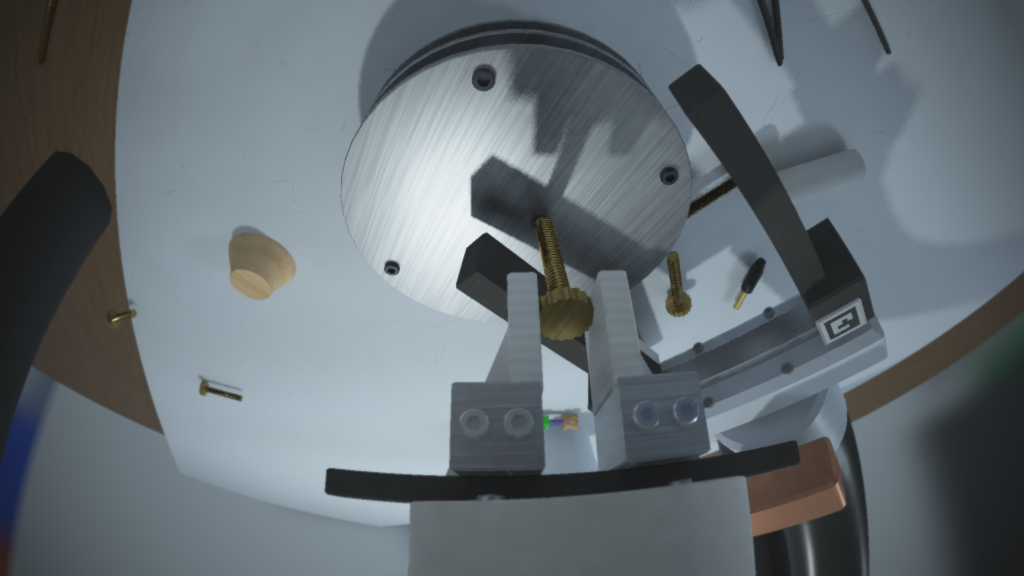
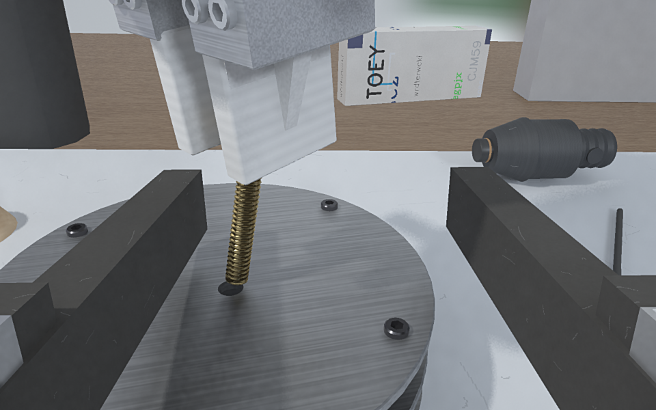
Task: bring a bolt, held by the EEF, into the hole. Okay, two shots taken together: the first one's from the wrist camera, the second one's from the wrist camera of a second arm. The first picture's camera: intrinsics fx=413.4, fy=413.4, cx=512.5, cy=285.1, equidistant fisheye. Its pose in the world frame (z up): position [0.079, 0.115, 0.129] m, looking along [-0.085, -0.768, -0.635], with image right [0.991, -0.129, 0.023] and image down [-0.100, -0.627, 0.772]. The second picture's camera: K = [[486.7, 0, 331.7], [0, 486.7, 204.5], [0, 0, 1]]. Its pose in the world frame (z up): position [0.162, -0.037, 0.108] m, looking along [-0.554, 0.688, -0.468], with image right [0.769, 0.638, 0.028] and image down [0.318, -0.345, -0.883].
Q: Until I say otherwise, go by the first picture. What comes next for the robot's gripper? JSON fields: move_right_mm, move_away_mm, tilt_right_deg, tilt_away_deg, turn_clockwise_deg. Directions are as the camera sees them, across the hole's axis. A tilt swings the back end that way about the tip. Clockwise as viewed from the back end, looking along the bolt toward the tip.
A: {"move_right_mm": -1.0, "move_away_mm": 1.3, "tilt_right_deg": -4, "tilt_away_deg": 9, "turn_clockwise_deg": 0}
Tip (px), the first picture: [543, 224]
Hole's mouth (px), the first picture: [540, 222]
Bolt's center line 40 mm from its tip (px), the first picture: [564, 313]
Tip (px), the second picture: [236, 279]
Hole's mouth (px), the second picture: [230, 287]
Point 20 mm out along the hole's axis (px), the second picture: [224, 220]
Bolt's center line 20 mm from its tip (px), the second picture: [245, 209]
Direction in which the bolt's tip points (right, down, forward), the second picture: [-0.18, 0.90, 0.39]
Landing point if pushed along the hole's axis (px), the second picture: [237, 287]
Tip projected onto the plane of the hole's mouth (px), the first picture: [543, 219]
